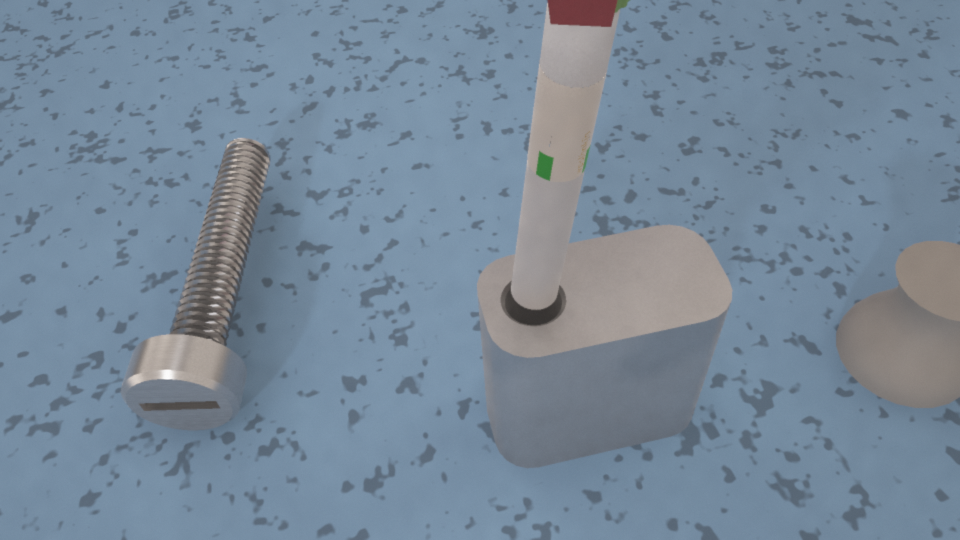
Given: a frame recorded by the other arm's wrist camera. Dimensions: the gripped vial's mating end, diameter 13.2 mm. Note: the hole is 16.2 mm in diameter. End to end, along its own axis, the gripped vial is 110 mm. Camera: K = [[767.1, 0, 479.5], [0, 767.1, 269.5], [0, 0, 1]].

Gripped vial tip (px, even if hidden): [533, 291]
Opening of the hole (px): [533, 299]
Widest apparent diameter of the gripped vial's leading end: 42 px
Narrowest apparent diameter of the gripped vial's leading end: 35 px
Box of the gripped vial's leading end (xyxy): [513, 274, 554, 309]
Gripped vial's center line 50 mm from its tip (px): [554, 172]
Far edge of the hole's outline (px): [533, 277]
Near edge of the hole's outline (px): [533, 322]
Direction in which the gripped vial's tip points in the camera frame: [-0.04, 0.57, 0.82]

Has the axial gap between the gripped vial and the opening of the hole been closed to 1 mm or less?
Yes
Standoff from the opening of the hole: 0.9 mm
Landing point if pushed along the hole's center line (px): [533, 293]
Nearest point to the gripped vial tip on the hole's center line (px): [533, 297]
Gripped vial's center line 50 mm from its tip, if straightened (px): [535, 159]

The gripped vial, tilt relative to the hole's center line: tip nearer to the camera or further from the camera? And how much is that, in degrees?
Further, 5 degrees

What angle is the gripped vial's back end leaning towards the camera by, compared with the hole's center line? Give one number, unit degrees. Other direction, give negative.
5

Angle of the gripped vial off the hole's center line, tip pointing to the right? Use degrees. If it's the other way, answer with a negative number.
-5

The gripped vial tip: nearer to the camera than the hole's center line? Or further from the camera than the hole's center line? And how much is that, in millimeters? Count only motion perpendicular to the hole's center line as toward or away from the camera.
Further, 2.1 mm
